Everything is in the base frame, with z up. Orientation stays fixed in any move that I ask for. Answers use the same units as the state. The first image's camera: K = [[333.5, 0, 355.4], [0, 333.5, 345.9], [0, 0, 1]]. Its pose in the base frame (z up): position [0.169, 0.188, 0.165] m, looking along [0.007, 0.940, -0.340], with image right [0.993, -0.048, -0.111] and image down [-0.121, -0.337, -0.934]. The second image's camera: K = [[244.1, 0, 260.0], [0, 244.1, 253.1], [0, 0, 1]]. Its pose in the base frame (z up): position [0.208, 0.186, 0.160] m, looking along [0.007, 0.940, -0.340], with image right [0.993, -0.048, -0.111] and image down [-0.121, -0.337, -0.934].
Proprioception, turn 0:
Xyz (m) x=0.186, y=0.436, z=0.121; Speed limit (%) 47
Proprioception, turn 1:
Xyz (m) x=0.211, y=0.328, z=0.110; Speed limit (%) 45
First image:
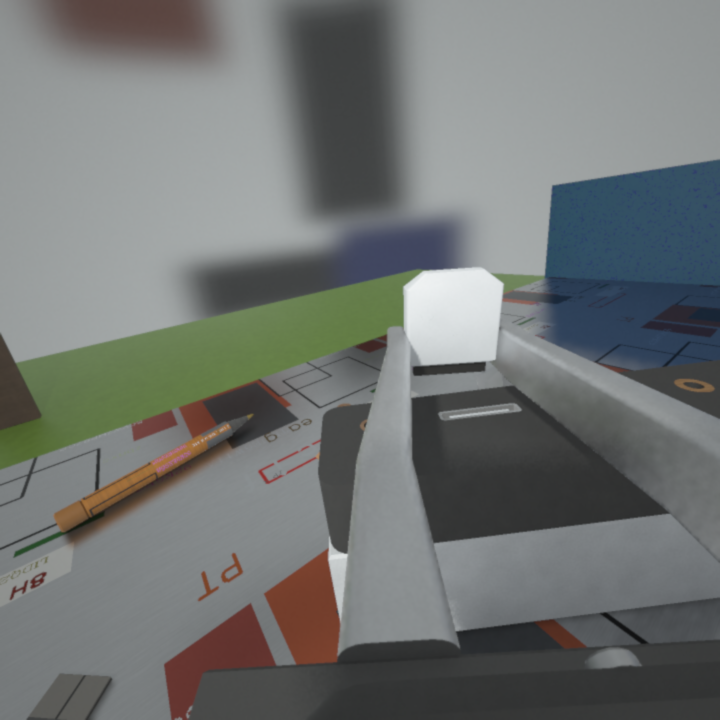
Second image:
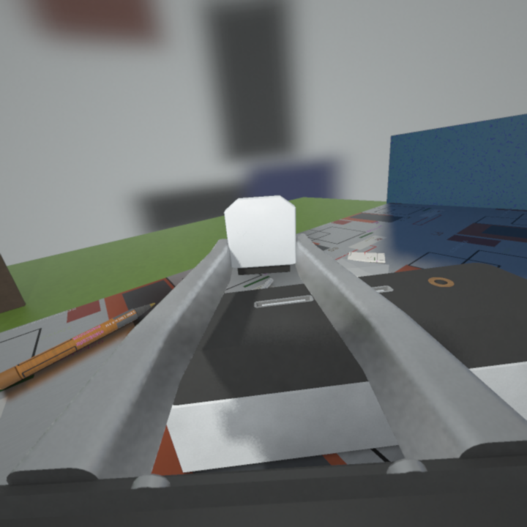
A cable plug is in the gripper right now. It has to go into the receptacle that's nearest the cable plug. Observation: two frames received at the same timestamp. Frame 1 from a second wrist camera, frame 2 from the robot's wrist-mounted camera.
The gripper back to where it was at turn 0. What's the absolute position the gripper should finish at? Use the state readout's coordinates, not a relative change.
x=0.186, y=0.436, z=0.121

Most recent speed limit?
45%

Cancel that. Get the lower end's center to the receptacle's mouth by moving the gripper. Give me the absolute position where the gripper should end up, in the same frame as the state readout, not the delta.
x=0.220, y=0.315, z=0.096
